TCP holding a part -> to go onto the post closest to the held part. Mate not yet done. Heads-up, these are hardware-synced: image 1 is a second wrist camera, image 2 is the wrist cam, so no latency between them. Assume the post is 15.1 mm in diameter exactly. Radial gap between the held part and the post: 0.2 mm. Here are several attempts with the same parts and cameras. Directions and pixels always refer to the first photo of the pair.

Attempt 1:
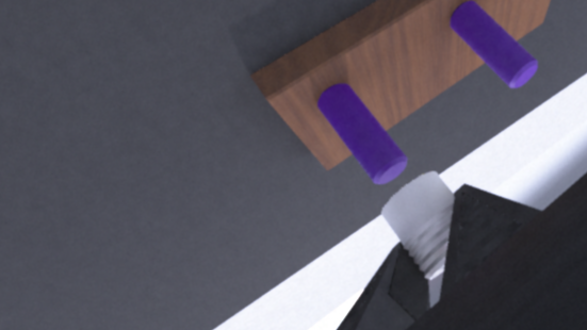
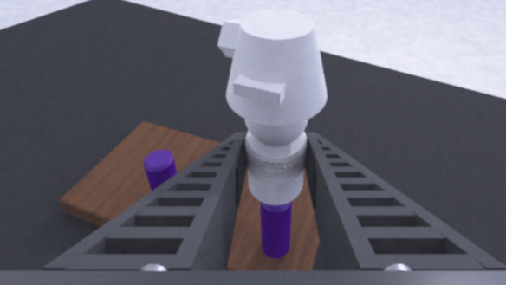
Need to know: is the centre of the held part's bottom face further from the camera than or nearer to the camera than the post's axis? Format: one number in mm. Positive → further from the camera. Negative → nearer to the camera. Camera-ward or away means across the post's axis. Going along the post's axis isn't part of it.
0.0
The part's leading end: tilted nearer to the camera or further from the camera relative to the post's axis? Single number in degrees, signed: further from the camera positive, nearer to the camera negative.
0
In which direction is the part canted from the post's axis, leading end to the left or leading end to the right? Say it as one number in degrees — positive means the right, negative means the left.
0
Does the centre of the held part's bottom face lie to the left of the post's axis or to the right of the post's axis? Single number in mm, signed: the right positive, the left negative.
0.2

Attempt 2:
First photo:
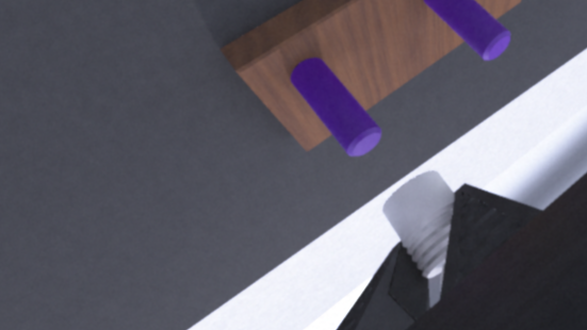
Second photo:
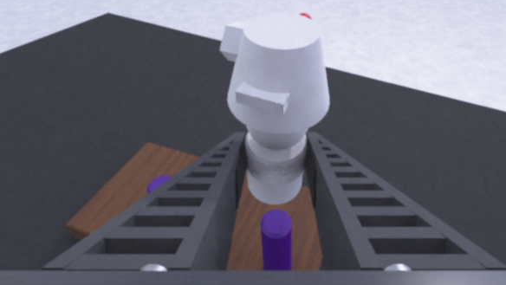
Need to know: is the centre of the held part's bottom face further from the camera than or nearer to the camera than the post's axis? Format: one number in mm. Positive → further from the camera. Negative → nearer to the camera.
4.7
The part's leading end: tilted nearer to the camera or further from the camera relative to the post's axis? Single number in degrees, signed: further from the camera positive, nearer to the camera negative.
4
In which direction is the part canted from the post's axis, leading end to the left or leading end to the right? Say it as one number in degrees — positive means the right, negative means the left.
4
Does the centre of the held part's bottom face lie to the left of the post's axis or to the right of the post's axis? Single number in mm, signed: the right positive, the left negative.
1.3
